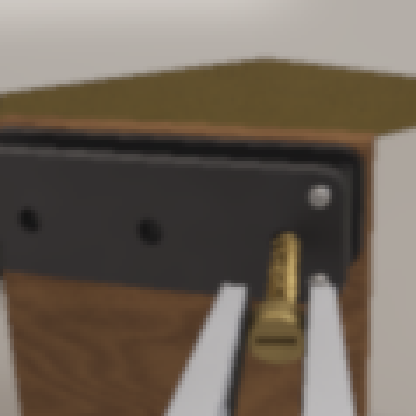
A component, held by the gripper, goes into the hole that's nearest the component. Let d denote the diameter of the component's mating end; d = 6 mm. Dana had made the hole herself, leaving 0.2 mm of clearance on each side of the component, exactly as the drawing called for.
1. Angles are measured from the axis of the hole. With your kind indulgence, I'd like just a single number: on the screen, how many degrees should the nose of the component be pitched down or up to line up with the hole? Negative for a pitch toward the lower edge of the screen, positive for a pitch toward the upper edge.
-8°
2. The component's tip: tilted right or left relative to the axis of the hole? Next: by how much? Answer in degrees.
left, 11 deg
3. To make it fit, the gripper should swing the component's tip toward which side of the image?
Right
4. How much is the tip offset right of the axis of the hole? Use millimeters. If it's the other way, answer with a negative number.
0.9
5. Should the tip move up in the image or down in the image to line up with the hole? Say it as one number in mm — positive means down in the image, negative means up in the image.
-0.1
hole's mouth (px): (285, 243)
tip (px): (286, 246)
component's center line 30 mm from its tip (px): (279, 316)
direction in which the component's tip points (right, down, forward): [0.00, -0.35, 0.94]
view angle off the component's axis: 27 deg
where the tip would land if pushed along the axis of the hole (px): (288, 243)
